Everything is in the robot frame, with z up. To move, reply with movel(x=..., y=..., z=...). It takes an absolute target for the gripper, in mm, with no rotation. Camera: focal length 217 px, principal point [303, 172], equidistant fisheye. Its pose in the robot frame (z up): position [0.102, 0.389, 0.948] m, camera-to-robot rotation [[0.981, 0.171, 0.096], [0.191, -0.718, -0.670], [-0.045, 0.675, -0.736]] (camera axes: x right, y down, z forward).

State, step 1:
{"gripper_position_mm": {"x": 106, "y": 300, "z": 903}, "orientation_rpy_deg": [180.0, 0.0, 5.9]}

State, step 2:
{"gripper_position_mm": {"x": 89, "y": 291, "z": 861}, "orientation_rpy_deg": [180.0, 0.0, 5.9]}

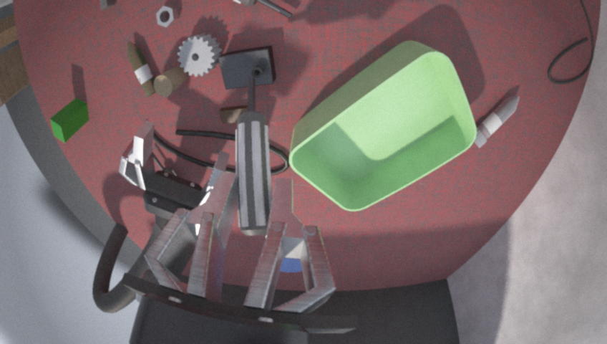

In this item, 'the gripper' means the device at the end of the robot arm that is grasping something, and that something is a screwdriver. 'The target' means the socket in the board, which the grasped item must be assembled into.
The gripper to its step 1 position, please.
movel(x=106, y=300, z=903)
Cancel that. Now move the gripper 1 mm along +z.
movel(x=89, y=291, z=862)
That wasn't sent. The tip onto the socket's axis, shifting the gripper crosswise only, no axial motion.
movel(x=89, y=290, z=861)
